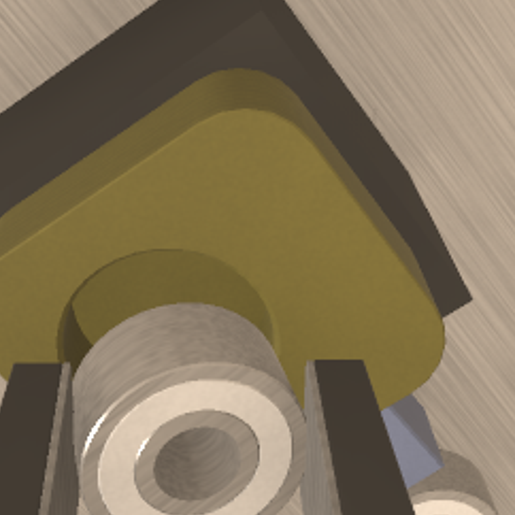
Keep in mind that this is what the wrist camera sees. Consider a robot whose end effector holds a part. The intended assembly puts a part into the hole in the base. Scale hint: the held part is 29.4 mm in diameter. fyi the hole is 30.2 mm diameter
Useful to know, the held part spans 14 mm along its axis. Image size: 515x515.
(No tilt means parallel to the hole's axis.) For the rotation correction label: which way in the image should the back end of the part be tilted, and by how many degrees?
Left, 12°
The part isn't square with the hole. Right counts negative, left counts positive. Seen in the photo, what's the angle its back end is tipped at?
-12°
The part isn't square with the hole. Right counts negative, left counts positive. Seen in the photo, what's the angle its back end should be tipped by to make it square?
12°
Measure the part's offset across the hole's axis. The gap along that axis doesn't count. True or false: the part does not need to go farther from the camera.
True
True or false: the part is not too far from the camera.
False
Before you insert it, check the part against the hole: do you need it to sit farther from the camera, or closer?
Closer
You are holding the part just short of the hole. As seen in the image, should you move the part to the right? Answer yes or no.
No
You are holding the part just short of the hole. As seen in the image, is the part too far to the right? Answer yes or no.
Yes
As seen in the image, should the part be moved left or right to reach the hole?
Left
